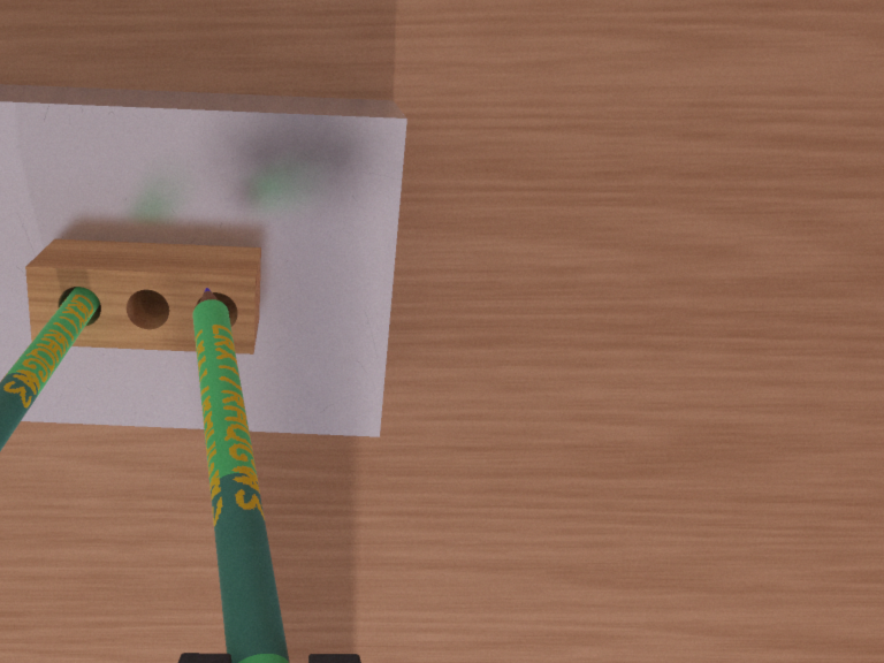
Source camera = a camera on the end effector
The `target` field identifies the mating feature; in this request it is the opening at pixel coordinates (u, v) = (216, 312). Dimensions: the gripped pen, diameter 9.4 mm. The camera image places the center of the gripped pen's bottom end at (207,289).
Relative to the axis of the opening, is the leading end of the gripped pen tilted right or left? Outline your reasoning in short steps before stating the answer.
Leading end at (207,289)
50 mm back along its center line: (223,405)
If it were straight, that would be at (177,373)
The difference has a component of 53.3 px right
At about 4.54 px/mm, that's 53.3 / 4.54 = 11.7 mm
Its rear end leans asin(11.7 / 50) = 14° that way, so its leading end points left
=> Left
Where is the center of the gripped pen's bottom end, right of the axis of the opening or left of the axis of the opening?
Left
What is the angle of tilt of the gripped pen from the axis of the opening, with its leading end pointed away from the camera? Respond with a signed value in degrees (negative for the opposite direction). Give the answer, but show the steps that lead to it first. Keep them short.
Leading end at (207,289)
50 mm back along its center line: (223,405)
If it were straight, that would be at (177,373)
The difference has a component of 20.9 px away from the camera
At about 4.0 px/mm, that's 20.9 / 4.0 = 5.2 mm
Its rear end leans asin(5.2 / 50) = 6° that way, so its leading end points towards the camera
=> -6
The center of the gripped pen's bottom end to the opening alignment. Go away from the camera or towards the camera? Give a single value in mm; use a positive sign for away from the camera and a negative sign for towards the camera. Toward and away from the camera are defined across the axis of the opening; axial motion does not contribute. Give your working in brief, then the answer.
Leading end at (207,289), opening at (216,312)
Gap along the axis ≈ 19.2 mm
Pushed straight in, it lands at (215,265)
Its miss has a component of 44.5 px towards the camera
Scale that way ≈ 3.01 px/mm
Offset = 44.5 / 3.01 = 14.8 mm
=> 14.8
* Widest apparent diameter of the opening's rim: 44 px
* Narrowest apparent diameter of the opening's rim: 39 px
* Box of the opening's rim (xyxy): [194, 292, 237, 332]
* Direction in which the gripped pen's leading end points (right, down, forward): [-0.17, -0.48, 0.86]
